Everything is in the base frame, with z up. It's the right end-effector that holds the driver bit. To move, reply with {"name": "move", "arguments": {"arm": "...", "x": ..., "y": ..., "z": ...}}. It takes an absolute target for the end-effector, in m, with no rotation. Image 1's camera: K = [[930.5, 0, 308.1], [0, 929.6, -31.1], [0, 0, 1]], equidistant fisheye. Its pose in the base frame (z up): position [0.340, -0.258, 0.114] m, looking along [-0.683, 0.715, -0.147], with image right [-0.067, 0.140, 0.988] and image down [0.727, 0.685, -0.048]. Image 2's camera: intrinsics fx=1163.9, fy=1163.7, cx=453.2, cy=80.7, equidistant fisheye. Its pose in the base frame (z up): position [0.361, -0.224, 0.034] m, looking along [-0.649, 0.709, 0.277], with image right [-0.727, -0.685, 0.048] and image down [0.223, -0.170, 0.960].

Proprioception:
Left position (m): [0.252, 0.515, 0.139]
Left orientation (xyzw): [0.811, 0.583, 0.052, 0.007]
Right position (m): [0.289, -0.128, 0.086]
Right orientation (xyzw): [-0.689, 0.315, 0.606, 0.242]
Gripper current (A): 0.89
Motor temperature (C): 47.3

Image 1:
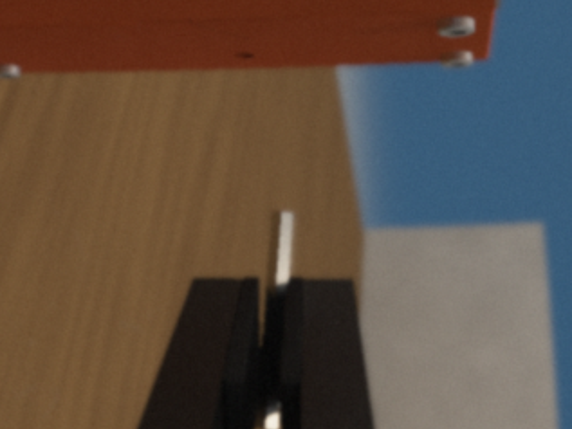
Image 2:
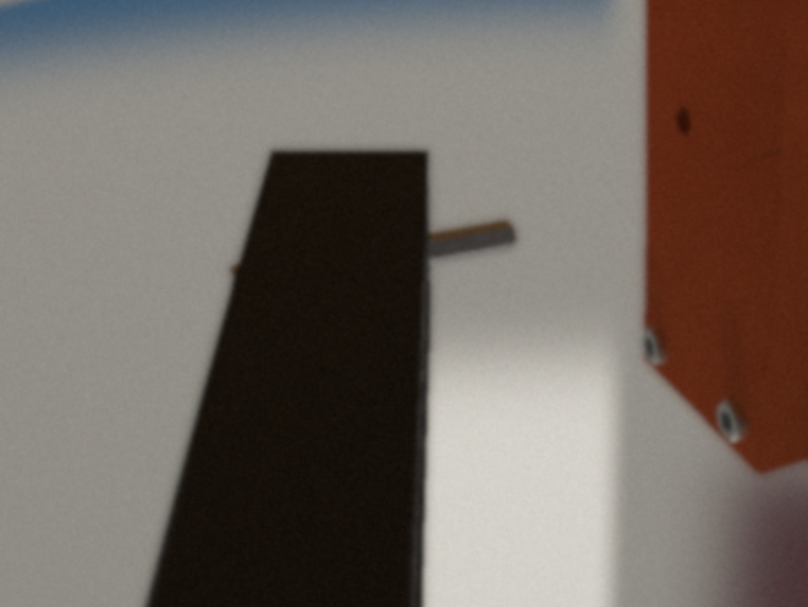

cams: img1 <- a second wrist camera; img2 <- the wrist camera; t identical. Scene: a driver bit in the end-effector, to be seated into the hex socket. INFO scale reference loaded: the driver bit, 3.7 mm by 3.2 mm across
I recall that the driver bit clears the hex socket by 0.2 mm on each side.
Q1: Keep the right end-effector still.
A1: {"name": "move", "arguments": {"arm": "right", "x": 0.289, "y": -0.128, "z": 0.086}}

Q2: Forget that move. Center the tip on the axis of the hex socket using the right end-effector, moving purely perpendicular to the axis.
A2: {"name": "move", "arguments": {"arm": "right", "x": 0.286, "y": -0.122, "z": 0.078}}
